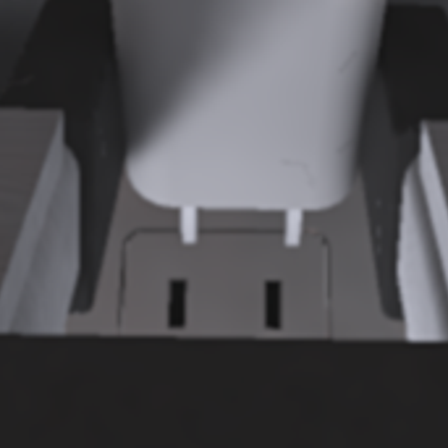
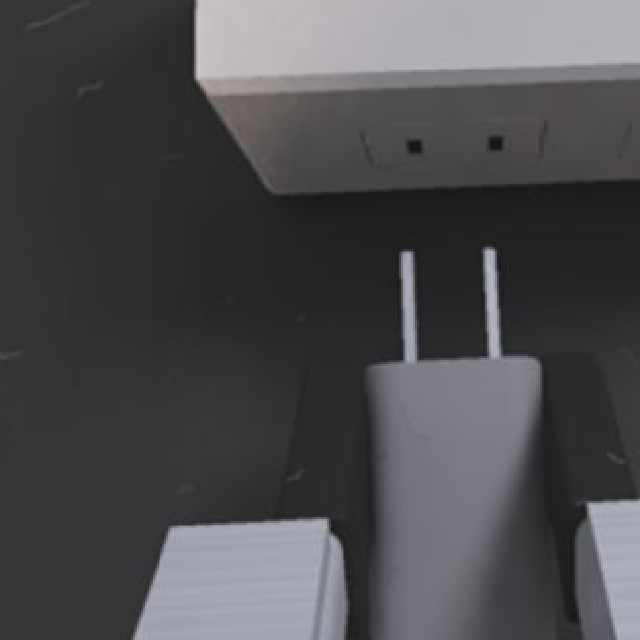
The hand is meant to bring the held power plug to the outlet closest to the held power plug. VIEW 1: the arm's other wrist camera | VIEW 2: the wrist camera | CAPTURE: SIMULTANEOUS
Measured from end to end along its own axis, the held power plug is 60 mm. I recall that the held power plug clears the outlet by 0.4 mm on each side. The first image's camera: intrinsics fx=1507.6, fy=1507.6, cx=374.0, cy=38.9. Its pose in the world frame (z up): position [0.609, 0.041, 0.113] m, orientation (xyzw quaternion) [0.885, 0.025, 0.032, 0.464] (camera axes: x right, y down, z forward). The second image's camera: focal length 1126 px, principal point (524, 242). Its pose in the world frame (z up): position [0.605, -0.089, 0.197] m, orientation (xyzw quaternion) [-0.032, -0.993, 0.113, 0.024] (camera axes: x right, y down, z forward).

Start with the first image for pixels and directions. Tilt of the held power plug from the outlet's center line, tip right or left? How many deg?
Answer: 0°
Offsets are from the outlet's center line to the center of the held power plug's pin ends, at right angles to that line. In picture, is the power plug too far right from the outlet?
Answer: Yes
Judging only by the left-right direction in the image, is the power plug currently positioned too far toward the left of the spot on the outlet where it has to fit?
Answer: No
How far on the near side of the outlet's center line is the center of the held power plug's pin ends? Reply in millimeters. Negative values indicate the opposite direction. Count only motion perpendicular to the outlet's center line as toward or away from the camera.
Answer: -3.5
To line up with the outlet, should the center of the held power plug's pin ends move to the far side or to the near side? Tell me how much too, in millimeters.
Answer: 3.5 mm to the near side
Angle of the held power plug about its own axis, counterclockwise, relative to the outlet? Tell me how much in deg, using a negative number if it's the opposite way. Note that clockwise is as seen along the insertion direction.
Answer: -1
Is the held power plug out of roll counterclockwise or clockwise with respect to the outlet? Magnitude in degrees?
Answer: 1° clockwise
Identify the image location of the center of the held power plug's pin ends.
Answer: (241, 222)
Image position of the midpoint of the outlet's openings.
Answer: (225, 304)
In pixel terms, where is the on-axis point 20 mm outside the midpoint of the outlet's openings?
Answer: (226, 234)
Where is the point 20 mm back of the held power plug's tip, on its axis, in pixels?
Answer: (244, 140)
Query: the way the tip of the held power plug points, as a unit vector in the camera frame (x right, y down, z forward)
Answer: [-0.09, 0.57, 0.82]
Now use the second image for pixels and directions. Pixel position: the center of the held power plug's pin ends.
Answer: (448, 253)
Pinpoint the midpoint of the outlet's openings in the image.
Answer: (455, 145)
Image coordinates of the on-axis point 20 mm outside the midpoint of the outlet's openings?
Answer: (460, 270)
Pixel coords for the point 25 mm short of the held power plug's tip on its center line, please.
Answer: (455, 414)
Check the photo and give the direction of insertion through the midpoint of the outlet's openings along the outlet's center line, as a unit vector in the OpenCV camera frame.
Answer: [-0.06, -0.97, 0.22]
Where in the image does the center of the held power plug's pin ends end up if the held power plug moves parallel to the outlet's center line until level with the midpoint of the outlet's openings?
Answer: (444, 152)
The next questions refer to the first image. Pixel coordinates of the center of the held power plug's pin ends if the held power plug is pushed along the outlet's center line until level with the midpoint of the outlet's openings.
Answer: (239, 280)
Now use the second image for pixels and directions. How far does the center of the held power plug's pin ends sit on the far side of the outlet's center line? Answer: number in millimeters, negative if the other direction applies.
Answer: 3.5
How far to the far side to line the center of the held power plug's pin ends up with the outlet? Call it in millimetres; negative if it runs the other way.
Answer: -3.5
